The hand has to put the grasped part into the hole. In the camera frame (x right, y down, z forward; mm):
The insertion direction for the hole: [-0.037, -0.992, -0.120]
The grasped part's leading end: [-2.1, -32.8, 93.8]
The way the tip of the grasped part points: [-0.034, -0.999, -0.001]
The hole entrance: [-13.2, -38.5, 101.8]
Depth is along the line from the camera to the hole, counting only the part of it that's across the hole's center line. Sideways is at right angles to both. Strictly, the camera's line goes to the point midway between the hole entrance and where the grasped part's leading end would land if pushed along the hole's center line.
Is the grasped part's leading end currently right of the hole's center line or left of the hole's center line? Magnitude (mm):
right, 10 mm
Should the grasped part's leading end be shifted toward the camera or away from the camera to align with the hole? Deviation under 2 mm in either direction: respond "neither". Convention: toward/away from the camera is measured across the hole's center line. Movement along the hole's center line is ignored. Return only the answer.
away
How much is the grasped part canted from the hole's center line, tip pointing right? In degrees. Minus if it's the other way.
+0.6
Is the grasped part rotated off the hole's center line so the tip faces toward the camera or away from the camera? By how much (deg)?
away, 6.8°
